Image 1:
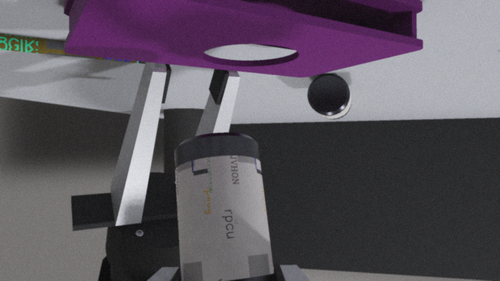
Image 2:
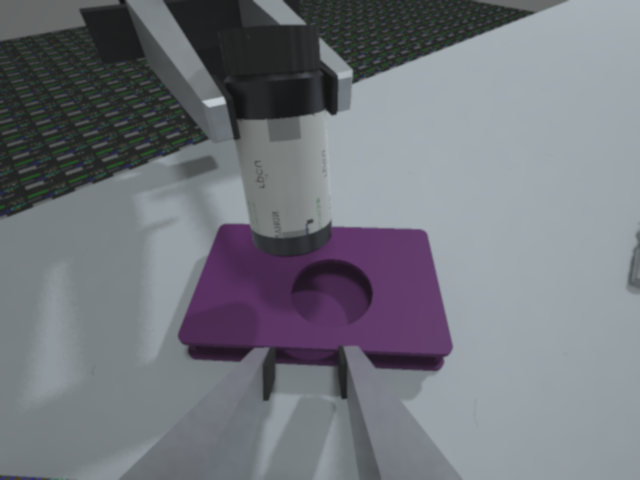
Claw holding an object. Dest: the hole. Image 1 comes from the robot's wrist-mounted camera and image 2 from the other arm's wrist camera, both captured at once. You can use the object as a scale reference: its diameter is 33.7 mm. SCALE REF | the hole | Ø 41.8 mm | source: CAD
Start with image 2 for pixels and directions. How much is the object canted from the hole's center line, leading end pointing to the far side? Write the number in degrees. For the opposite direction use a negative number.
-18
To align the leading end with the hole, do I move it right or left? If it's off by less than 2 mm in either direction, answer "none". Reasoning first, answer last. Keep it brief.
Leading end at [293, 238], hole at [331, 290]
Gap along the axis ≈ 37.7 mm
Pushed straight in, it lands at [298, 289]
Its miss has a component of 32.5 px left
Scale that way ≈ 1.97 px/mm
Offset = 32.5 / 1.97 = 16.5 mm
=> Right
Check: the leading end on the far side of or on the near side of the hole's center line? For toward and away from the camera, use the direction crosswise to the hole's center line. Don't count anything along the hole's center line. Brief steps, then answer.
Image 2: leading end at [293, 238], hole at [331, 290]
Image 1: leading end at [216, 144], hole at [250, 56]
Let g be the gap along the axis, d the offset away from image 2's camera, and s the offset to the right in image 2
s ≈ -16.6 mm
In image 2 it looks 21.7 mm out along the axis: 0.57 g + 0.82 d + 0.07 s = 21.7
In image 1 it looks 34.8 mm out along the axis: 0.97 g - 0.2 d + 0.1 s = 34.8
Solving: g = 37.9 mm, d = 1.5 mm
=> Far side
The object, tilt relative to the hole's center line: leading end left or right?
Right
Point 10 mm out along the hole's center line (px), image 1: [250, 79]
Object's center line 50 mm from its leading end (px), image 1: [227, 273]
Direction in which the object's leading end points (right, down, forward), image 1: [-0.11, -0.95, 0.30]
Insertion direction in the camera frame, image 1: [-0.01, -1.00, 0.01]
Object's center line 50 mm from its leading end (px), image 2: [279, 116]
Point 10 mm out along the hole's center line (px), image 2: [331, 278]
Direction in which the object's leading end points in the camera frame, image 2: [0.06, 0.88, 0.47]
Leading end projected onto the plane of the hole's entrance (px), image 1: [215, 52]
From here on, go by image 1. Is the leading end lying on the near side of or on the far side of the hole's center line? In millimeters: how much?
Near side, 7.8 mm
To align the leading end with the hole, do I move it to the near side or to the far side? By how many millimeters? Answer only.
Far side, 7.8 mm
